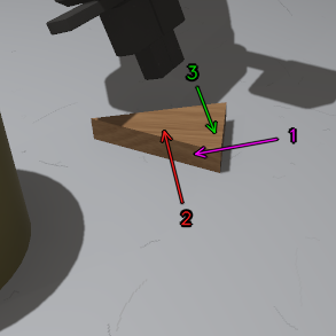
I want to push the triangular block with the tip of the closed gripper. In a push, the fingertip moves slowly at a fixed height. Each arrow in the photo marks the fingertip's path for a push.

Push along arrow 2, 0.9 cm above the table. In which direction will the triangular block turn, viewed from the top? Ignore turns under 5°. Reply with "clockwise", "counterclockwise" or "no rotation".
clockwise
